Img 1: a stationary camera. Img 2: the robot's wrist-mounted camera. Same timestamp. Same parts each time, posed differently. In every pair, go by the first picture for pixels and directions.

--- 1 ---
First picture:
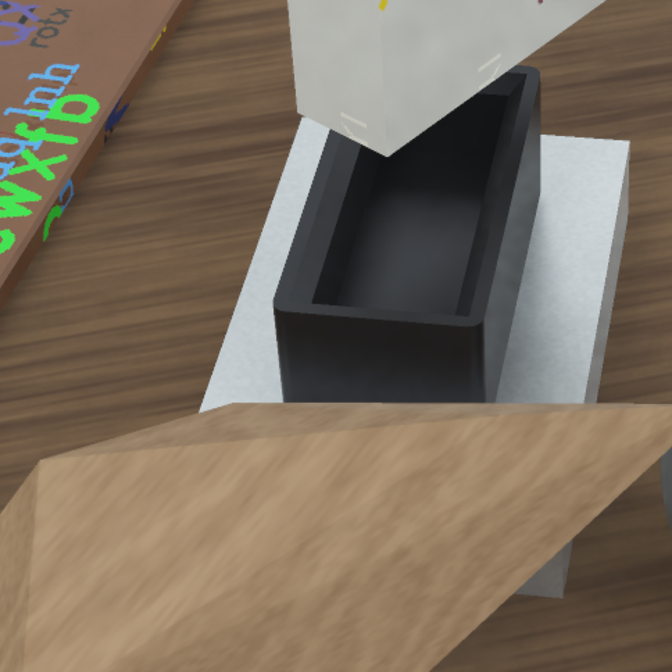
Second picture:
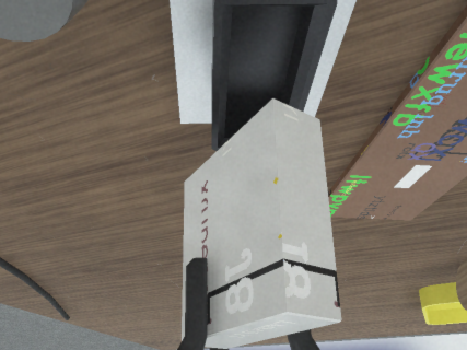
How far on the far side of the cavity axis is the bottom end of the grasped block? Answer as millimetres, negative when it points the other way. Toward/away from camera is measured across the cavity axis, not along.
+10

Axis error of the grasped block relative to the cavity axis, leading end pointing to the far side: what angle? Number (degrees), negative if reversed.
0

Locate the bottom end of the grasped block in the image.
(456,57)

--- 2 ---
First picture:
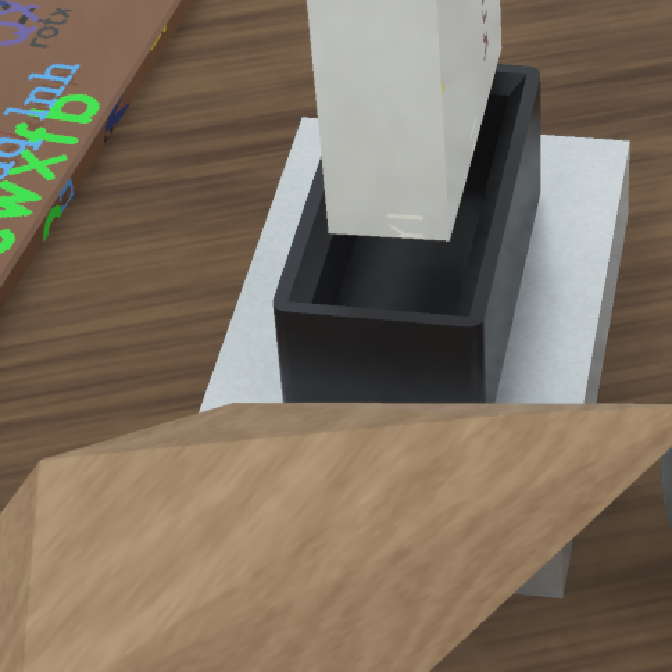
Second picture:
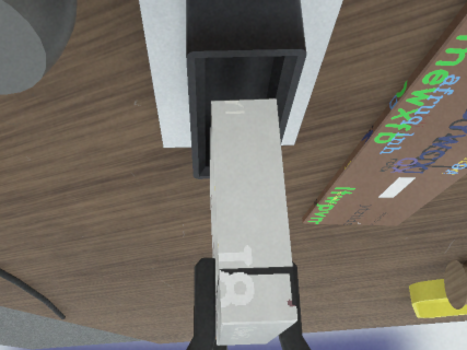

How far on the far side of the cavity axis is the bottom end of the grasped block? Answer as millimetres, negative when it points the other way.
+4

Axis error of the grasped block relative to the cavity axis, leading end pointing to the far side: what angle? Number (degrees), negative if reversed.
-2

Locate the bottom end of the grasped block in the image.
(419,138)

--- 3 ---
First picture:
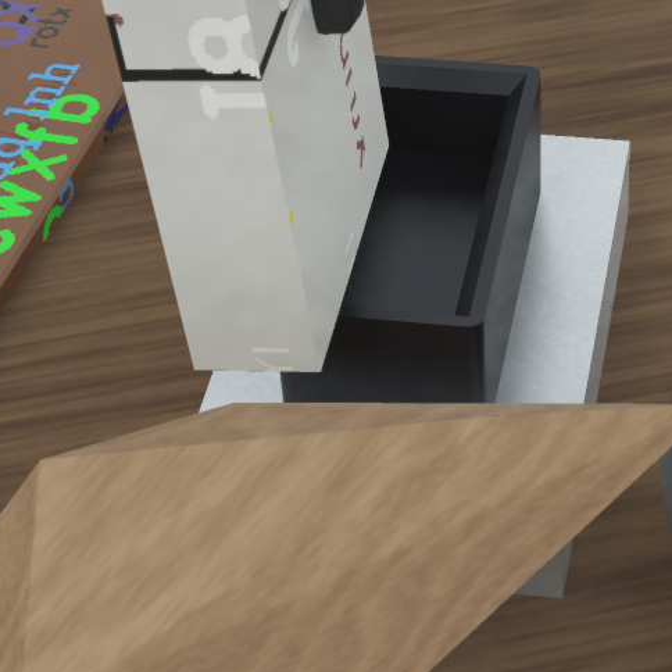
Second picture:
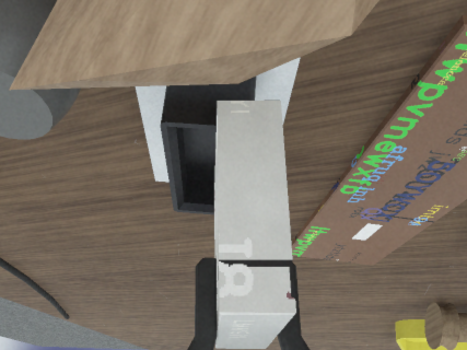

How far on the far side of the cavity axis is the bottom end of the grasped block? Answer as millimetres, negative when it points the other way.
-17

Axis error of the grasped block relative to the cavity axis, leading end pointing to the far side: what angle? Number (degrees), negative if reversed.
-1

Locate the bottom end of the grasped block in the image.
(297,254)
